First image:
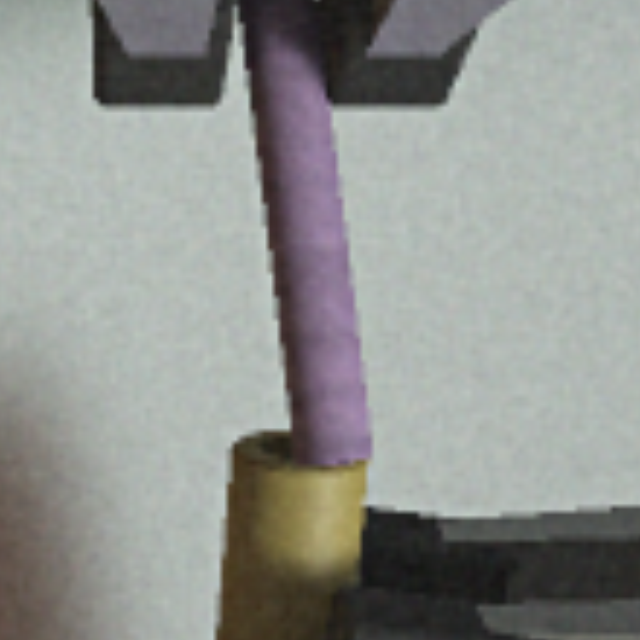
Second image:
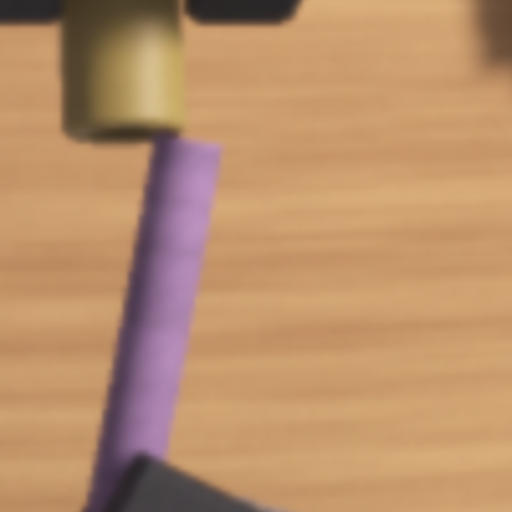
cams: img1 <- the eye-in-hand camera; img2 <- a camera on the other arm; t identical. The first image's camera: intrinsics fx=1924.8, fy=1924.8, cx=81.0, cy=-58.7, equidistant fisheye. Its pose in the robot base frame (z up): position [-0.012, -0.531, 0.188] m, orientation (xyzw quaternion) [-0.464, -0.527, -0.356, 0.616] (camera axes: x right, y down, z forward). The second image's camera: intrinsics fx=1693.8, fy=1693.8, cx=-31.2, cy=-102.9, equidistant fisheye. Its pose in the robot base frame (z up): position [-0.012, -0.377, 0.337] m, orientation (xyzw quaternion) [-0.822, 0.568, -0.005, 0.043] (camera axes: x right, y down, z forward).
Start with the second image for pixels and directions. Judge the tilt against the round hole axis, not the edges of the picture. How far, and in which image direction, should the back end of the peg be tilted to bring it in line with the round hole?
11° to the right
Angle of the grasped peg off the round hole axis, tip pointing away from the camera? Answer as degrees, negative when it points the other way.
-9
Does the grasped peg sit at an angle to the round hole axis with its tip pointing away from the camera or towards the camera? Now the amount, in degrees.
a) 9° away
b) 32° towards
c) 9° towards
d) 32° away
c
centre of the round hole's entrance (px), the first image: (300, 448)
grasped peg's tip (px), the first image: (334, 458)
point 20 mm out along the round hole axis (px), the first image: (320, 184)
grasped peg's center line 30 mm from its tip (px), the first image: (282, 45)
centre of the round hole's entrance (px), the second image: (123, 135)
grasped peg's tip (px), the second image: (187, 140)
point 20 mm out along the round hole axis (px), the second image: (127, 379)
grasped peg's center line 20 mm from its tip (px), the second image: (144, 383)
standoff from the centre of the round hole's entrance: 1 mm
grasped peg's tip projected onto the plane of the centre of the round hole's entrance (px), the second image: (187, 129)
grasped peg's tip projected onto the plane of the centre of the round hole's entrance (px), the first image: (333, 470)
